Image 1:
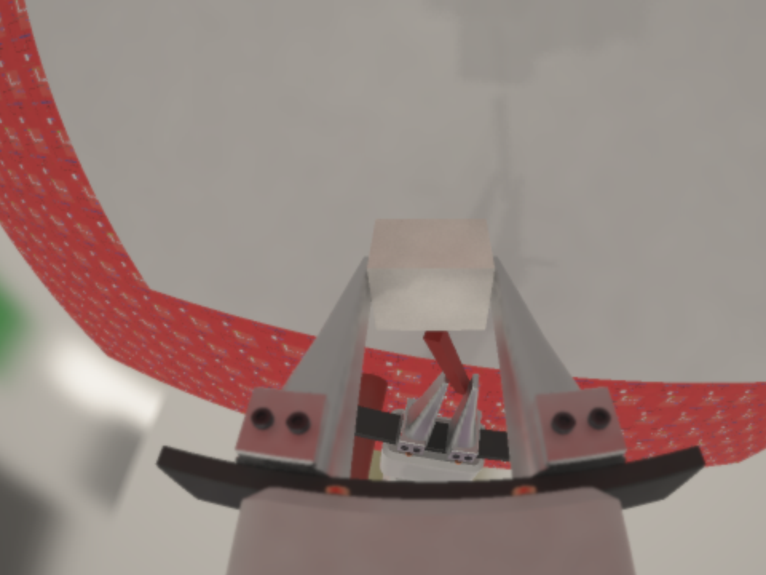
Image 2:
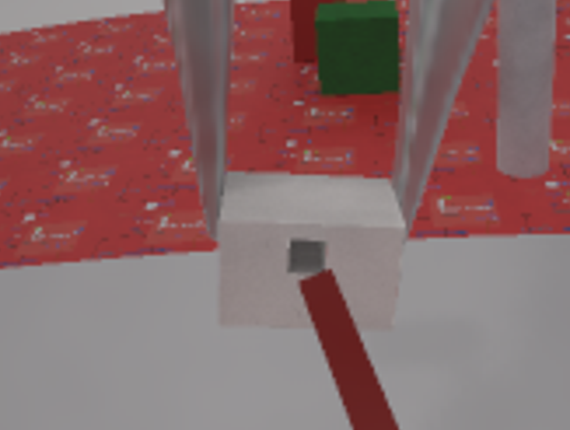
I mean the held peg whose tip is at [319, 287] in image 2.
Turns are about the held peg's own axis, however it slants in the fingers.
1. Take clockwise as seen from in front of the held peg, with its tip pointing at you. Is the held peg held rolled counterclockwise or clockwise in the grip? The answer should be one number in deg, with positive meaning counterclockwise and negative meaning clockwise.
-10
